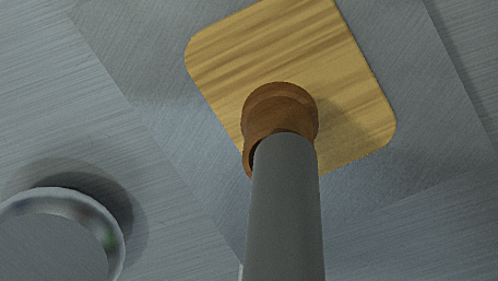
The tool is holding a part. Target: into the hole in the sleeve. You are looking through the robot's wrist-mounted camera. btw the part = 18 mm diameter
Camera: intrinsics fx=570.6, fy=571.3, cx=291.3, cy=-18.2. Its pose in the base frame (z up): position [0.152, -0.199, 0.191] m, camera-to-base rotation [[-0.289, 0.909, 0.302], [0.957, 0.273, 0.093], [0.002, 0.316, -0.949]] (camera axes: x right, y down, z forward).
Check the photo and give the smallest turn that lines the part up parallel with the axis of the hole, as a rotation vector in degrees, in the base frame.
[0, -1, 0]
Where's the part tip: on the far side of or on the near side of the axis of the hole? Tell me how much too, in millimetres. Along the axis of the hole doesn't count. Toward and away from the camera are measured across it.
near side, 7.8 mm
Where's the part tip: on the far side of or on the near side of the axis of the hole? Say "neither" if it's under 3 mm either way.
near side
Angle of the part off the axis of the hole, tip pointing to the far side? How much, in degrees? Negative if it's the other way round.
-1
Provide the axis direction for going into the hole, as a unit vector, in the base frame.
[0.00, 0.00, -1.00]
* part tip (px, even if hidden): (285, 155)
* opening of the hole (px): (278, 159)
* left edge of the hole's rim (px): (248, 159)
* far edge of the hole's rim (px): (277, 185)
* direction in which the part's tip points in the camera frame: [0.00, -0.33, 0.94]
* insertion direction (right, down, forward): [0.00, -0.32, 0.95]
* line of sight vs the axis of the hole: 36°
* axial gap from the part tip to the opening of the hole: 8.5 mm
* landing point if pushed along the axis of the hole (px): (285, 137)
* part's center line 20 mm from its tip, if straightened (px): (285, 202)
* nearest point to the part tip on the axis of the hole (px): (277, 177)
